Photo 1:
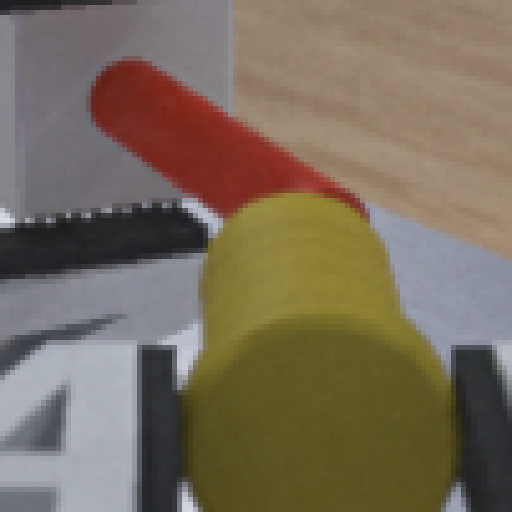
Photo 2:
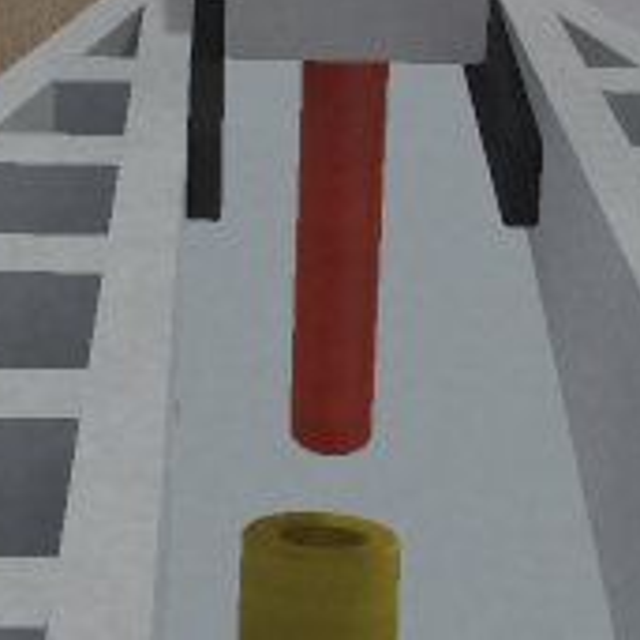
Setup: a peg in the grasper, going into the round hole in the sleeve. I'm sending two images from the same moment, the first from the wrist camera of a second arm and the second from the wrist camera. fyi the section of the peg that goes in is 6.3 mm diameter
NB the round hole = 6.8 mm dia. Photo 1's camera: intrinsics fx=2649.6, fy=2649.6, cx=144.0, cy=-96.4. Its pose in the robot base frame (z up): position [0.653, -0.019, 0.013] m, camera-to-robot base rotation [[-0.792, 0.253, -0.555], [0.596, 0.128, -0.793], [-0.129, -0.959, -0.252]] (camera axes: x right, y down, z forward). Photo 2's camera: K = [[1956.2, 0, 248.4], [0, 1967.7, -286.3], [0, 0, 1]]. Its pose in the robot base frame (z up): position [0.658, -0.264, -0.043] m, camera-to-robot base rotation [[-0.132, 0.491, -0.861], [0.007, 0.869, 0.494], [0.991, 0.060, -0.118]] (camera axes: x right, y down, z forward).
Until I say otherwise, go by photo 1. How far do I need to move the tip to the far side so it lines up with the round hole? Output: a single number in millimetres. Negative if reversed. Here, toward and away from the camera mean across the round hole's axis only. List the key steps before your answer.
Photo 1: tip at (326, 235), round hole at (296, 283)
Photo 2: tip at (330, 430), round hole at (321, 532)
Let g be the gap along the axis, d the offset away from photo 1's camera, and s the offset to the right in photo 1
s ≈ 2.4 mm
In photo 1 it looks 2.7 mm out along the axis: 0.37 g - 0.93 d + 0.02 s = 2.7
In photo 2 it looks 7.3 mm out along the axis: 0.96 g + 0.03 d + 0.26 s = 7.3
Solving: g = 7.0 mm, d = -0.1 mm
=> 0.1
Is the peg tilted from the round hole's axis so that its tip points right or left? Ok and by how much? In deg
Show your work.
Tip at (326, 235)
30 mm back along its center line: (149, 113)
If it were straight, that would be at (299, 94)
The difference has a component of 150.1 px left
At about 13.49 px/mm, that's 150.1 / 13.49 = 11.1 mm
Its tail end leans asin(11.1 / 30) = 22° that way, so its tip points right
=> 22° right
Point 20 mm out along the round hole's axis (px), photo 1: (279, 176)
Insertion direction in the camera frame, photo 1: [0.00, 0.23, -0.97]
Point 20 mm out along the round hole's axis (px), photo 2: (332, 257)
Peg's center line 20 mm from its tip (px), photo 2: (340, 192)
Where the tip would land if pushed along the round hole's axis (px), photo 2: (327, 524)
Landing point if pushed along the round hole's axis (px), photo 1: (333, 274)
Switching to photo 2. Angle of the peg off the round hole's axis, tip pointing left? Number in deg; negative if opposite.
0
